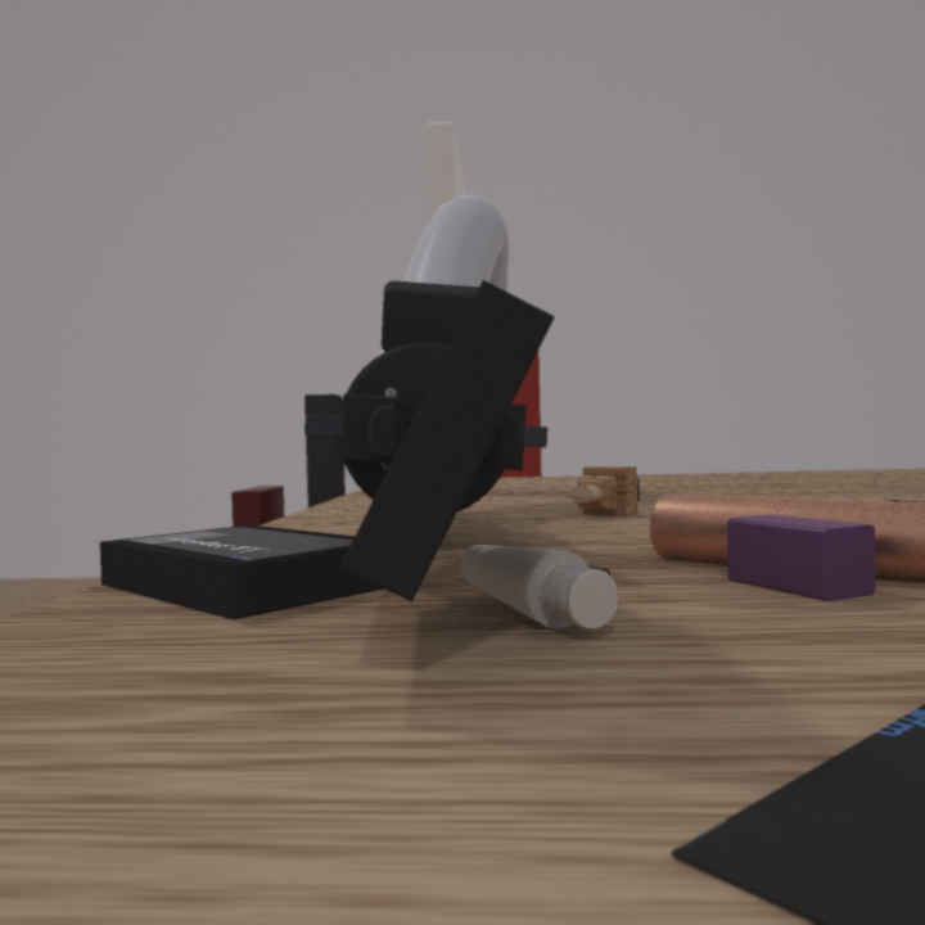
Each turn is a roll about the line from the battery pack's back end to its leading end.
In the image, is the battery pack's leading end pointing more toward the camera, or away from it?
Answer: Toward
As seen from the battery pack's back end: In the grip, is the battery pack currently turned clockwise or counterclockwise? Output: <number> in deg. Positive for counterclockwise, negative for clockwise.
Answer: 24
